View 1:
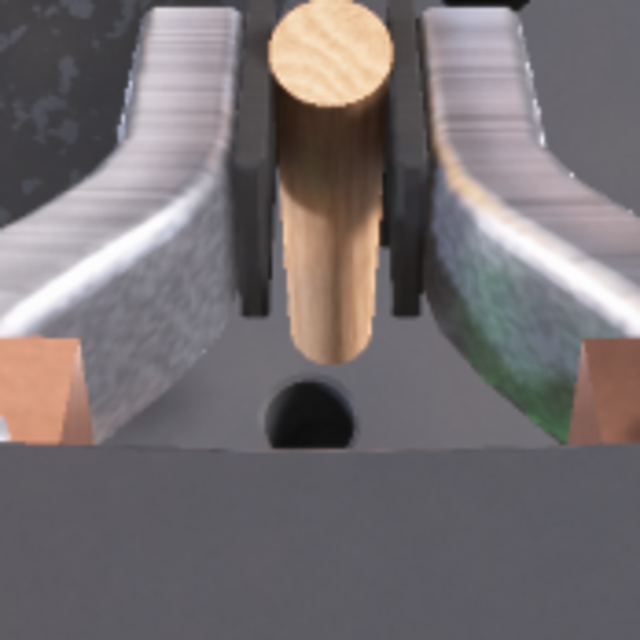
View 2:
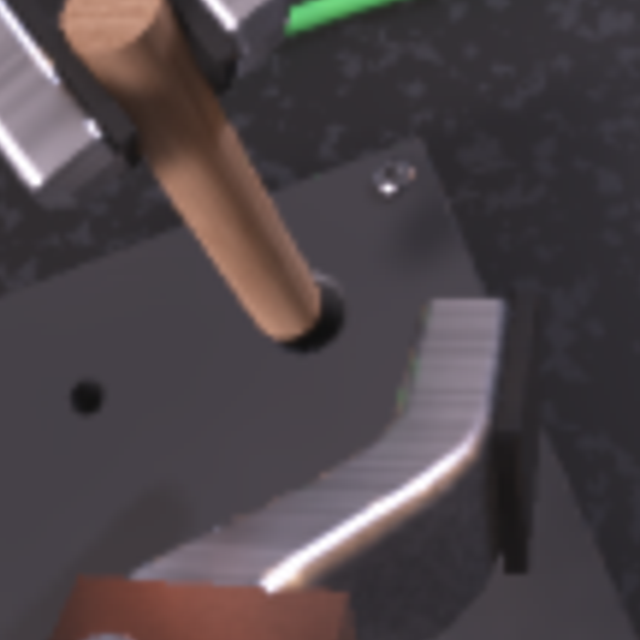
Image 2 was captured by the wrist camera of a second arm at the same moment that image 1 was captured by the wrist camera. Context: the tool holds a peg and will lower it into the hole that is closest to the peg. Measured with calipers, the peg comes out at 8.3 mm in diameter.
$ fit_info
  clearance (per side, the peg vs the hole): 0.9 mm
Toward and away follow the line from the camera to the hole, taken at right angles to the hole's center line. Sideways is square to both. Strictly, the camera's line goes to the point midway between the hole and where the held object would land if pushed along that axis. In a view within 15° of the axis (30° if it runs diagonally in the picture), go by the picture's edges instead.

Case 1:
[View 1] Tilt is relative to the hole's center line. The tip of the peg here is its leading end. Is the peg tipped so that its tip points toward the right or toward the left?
Its tip points toward the left.
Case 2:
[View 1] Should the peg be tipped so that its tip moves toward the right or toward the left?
Its tip should move toward the right.
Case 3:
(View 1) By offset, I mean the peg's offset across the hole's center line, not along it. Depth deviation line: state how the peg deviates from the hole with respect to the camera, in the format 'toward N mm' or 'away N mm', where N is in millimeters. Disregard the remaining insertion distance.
away 5.2 mm
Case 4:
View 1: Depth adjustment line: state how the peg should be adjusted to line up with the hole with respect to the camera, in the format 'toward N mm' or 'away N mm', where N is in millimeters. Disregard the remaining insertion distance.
toward 5.2 mm
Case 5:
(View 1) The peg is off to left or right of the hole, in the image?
Right
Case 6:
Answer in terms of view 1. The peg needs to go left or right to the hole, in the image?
Left
